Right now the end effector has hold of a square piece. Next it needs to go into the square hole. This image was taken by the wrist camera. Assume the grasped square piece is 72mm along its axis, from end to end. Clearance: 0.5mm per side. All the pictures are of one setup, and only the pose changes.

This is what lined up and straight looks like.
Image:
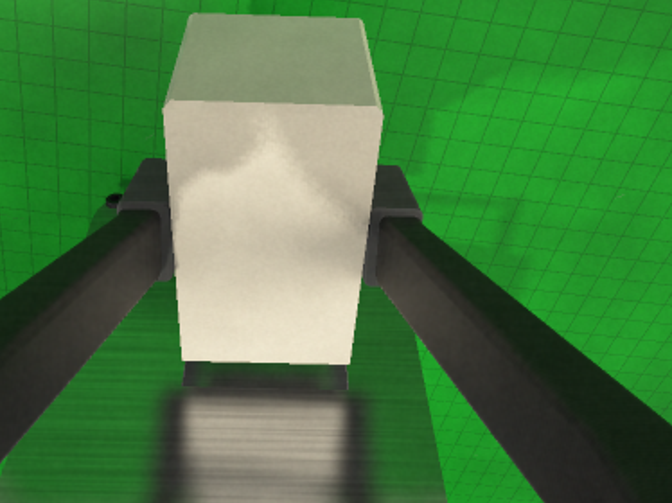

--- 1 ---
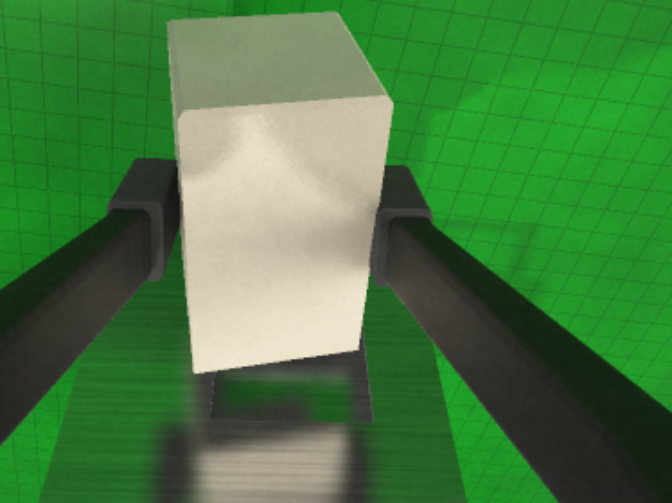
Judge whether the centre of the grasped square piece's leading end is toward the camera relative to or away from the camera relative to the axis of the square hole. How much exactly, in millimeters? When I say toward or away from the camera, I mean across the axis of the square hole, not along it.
Away, 2.6 mm
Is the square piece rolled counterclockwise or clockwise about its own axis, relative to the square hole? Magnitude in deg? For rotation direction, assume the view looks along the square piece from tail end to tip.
Counterclockwise, 11.2 degrees
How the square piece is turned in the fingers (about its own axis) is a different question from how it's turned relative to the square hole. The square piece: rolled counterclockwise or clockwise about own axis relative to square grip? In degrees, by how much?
Counterclockwise, 11.2 degrees
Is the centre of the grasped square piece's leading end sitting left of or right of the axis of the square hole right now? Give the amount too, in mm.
Left, 7.9 mm
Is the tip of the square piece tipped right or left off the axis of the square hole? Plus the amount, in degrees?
0.0 degrees
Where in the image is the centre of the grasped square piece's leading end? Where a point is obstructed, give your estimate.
(263, 301)
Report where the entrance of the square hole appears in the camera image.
(291, 351)
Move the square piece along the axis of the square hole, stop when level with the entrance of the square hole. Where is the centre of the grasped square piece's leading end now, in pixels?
(262, 342)
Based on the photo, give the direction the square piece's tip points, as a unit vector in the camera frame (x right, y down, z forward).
[-0.03, 0.84, 0.55]
